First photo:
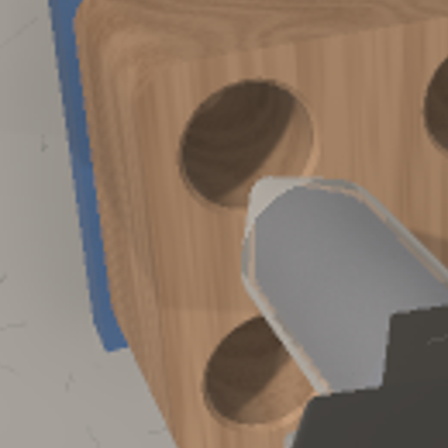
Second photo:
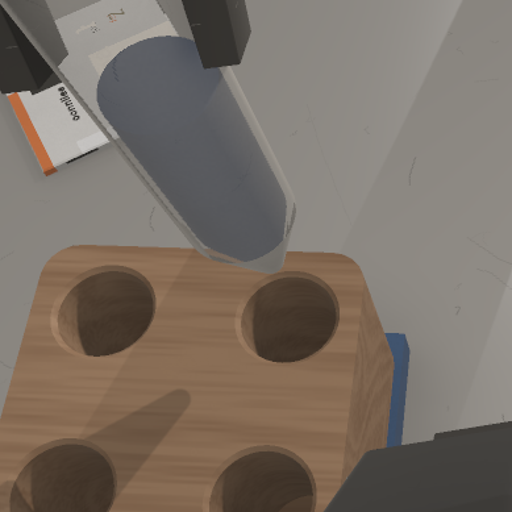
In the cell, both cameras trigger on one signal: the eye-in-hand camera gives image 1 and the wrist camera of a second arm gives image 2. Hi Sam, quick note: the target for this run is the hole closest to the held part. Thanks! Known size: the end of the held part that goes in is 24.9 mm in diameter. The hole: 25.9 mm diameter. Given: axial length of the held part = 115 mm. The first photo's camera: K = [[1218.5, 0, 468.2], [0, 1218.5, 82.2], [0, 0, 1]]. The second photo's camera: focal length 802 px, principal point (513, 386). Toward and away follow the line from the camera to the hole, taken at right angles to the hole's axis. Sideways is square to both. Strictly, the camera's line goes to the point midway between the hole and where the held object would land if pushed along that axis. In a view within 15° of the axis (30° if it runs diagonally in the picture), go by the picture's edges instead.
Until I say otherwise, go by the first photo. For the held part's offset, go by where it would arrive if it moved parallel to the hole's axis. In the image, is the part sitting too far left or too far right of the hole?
Left
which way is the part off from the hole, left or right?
left
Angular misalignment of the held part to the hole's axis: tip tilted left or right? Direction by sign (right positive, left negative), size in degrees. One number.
-0.9
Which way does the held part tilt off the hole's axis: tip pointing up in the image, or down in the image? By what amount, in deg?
1.3° up
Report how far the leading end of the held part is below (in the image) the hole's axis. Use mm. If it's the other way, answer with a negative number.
-1.2
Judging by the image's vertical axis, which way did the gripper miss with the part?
Up
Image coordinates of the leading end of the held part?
(267, 193)
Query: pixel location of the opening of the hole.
(251, 149)
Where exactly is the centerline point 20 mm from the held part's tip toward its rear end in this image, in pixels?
(310, 243)
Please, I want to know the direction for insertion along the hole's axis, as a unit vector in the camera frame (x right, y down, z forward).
[-0.47, -0.32, 0.83]
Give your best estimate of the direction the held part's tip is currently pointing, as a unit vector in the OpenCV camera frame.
[-0.48, -0.33, 0.81]
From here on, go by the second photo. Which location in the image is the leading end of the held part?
(271, 262)
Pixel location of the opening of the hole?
(287, 317)
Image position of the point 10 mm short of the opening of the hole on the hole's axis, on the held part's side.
(277, 300)
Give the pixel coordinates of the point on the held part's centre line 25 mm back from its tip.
(235, 207)
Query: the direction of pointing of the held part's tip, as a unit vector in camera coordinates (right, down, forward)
[0.03, 0.34, 0.94]
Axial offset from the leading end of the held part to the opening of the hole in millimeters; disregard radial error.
22.0 mm
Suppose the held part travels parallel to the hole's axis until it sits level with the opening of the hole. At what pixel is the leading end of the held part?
(294, 302)
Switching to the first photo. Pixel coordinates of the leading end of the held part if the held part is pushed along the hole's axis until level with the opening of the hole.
(229, 147)
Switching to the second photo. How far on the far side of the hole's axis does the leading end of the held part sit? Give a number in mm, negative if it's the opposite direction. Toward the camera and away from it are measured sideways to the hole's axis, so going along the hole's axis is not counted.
2.8
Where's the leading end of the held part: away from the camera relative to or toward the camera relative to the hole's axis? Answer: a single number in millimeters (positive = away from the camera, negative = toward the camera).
2.8
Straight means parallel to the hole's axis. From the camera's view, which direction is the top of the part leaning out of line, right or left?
Left
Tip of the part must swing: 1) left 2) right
1
